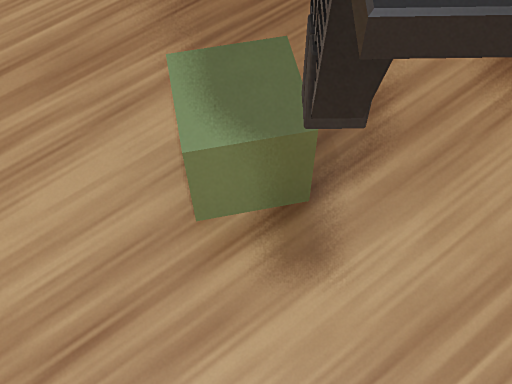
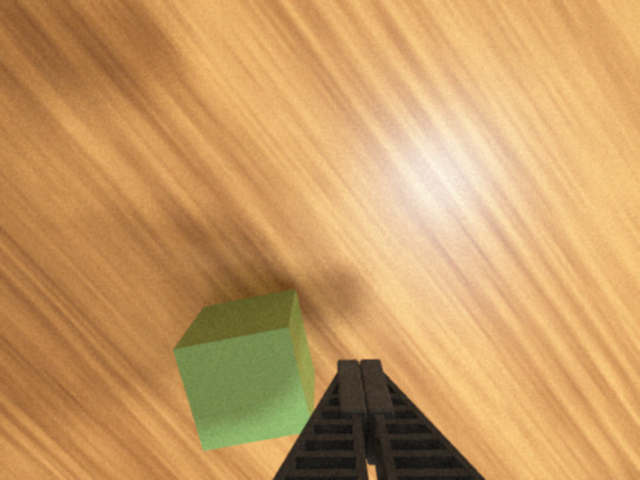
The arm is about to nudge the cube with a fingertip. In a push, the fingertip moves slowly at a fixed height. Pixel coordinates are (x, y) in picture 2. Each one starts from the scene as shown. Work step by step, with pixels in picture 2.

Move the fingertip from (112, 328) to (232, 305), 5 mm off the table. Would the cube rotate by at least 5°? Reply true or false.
Center of mass: (253, 363)
Looking along the push, its line passes 22 mm left of the center of mass.
Pushing on the left turns it clockwise.
Answer: true

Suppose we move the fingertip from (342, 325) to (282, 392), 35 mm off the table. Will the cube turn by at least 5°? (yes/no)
Center of mass: (253, 363)
Looking along the push, its line passes 16 mm left of the center of mass.
Pushing on the left turns it clockwise.
Answer: yes

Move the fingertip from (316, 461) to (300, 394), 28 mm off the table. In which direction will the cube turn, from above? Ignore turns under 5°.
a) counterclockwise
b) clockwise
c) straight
Center of mass: (253, 363)
Looking along the push, its line passes 18 mm right of the center of mass.
Pushing on the right turns it counterclockwise.
Answer: a
